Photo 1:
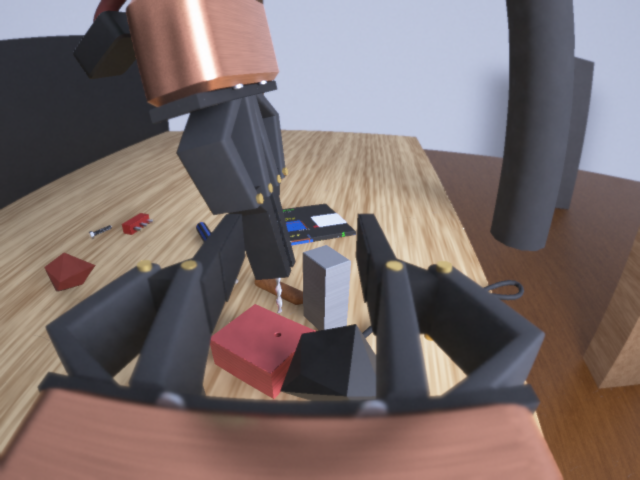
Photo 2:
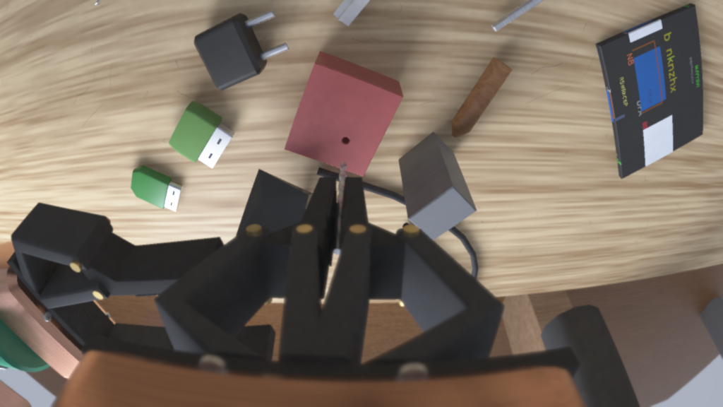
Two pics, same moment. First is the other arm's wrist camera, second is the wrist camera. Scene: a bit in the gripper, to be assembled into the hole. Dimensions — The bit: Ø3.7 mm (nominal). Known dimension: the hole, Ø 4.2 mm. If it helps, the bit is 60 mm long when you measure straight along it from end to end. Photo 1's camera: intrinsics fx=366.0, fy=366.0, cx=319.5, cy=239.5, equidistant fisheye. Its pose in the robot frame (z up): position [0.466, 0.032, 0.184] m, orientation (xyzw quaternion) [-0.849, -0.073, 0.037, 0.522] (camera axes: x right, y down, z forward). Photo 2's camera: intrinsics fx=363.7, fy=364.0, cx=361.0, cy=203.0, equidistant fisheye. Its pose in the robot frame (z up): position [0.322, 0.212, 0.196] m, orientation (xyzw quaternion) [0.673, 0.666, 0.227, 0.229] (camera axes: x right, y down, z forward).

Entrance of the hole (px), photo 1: [277, 334]
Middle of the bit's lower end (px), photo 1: [279, 311]
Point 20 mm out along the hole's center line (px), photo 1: [276, 310]
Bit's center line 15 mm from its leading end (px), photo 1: [278, 292]
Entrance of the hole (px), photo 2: [345, 140]
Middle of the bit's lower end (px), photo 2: [343, 163]
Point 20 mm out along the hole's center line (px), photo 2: [344, 160]
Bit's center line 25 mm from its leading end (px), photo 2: [341, 193]
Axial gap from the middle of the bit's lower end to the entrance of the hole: 19.5 mm
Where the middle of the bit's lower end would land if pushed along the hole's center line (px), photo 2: [345, 144]
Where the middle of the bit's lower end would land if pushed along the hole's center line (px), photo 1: [281, 335]
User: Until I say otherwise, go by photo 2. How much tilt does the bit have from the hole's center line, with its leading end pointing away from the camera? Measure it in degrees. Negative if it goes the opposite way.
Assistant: 0
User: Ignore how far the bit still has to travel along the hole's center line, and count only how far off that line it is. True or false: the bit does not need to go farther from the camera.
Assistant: True
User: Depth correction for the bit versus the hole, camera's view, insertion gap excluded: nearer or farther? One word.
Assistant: nearer
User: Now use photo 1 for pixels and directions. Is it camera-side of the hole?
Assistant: Yes.
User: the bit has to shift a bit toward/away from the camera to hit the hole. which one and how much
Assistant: away, 1.0 mm
